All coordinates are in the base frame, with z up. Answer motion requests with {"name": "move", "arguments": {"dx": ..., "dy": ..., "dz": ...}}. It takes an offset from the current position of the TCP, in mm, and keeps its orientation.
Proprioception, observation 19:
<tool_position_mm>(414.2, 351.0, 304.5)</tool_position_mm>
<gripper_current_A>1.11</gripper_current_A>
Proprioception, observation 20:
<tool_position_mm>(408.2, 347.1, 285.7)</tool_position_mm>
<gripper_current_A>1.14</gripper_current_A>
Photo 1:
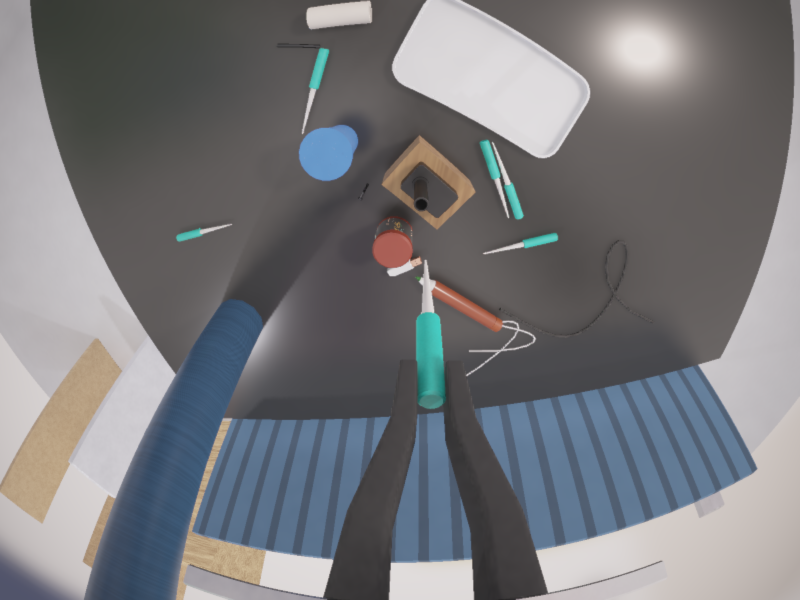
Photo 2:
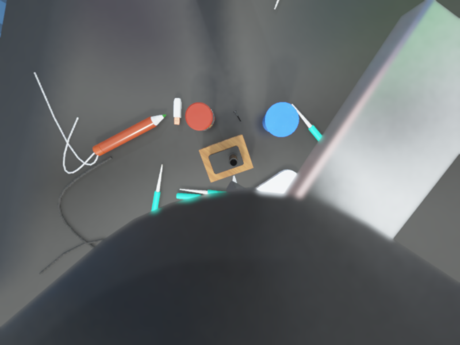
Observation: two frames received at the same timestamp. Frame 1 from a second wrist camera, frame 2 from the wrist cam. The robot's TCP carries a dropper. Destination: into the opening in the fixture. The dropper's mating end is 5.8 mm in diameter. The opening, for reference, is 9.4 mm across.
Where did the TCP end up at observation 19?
(414.2, 351.0, 304.5)
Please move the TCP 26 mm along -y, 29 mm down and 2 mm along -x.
{"name": "move", "arguments": {"dx": -2.0, "dy": -26.0, "dz": -29.0}}
